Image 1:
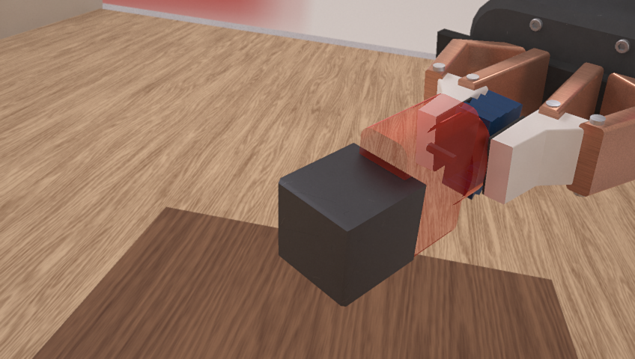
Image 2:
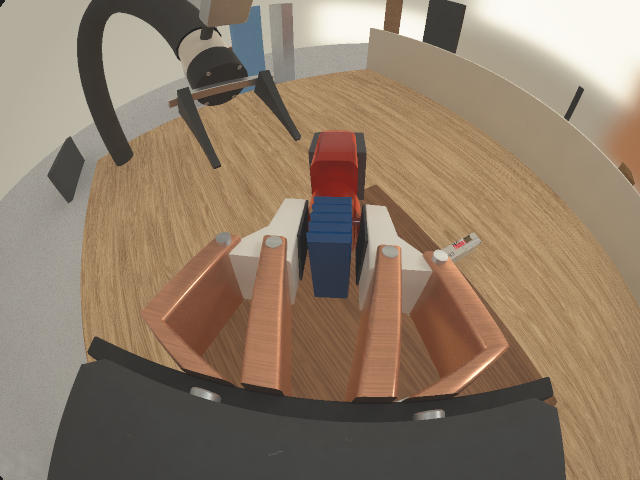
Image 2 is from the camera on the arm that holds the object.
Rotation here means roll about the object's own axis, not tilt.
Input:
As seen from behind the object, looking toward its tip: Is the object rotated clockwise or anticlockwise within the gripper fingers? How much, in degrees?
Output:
Anticlockwise, 4°
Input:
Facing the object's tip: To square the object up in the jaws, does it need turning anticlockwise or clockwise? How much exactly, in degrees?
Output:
Anticlockwise, 4°
